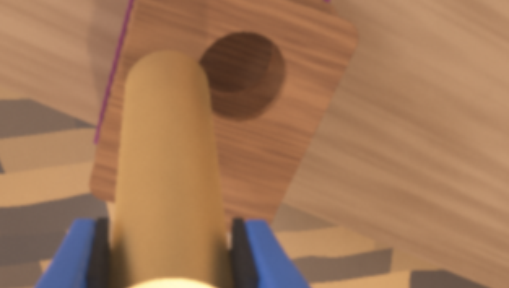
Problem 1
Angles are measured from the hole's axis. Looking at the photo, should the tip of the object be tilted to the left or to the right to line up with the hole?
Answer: To the left.
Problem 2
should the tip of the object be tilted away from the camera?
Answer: yes
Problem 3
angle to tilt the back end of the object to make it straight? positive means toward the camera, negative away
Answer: +8.7°
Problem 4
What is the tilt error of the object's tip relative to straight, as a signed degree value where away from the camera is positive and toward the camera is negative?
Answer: -8.7°
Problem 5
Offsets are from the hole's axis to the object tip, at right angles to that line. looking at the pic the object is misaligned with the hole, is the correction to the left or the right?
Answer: to the right
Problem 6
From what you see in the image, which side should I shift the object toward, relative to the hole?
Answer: The right
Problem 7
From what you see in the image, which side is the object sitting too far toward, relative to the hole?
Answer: The left
